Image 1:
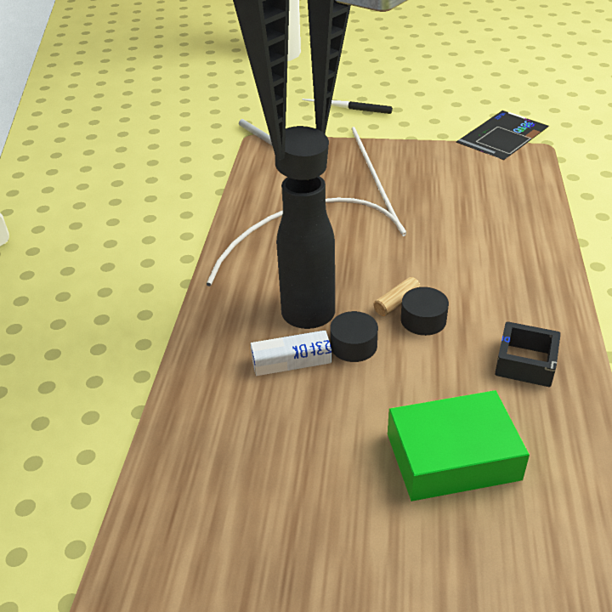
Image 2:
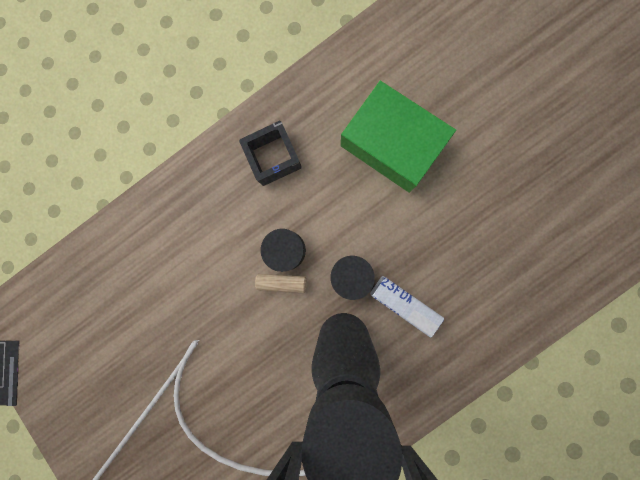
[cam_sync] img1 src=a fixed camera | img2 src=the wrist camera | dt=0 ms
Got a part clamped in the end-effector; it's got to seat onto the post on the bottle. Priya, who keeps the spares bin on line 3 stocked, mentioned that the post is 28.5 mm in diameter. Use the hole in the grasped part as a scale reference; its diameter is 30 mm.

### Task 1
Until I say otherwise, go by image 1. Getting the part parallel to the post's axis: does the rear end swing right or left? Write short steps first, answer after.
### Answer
Leading end at (300, 164)
10 mm back along its center line: (301, 151)
If it were straight, that would be at (300, 150)
The difference has a component of 1.3 px right
At about 1.6 px/mm, that's 1.3 / 1.6 = 0.8 mm
Its rear end leans asin(0.8 / 10) = 5° that way, so its leading end points left
So: Left
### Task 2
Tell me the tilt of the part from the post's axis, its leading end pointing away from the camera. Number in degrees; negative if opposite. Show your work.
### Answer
Leading end at (300, 164)
10 mm back along its center line: (301, 151)
If it were straight, that would be at (300, 150)
The difference has a component of 0.7 px toward the camera
At about 0.8 px/mm, that's 0.7 / 0.8 = 0.9 mm
Its rear end leans asin(0.9 / 10) = 5° that way, so its leading end points away from the camera
So: 5
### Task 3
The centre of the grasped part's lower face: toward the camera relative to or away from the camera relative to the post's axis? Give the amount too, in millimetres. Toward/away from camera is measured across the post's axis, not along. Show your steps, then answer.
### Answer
Image 1: leading end at (300, 164), post at (303, 183)
Image 2: leading end at (349, 429), post at (347, 408)
Let g be the gap along the axis, d the offset away from image 1's camera, and s the offset to the right in image 1
s ≈ -1.1 mm
In image 1 it looks 12.0 mm out along the axis: 0.85 g + 0.53 d = 12.0
In image 2 it looks 0.3 mm across the axis (right is positive): -0.75 d - 0.67 s = 0.3
Solving: g = 13.8 mm, d = 0.6 mm
So: Away, 0.6 mm
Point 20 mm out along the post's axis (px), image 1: (302, 156)
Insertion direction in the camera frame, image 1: [0.03, 0.75, 0.66]
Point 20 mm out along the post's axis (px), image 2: (349, 435)
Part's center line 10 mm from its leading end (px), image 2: (350, 442)
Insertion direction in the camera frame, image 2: [0.06, 0.05, 1.00]
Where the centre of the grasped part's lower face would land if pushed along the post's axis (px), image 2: (348, 411)
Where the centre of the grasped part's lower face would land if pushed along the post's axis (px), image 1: (301, 183)
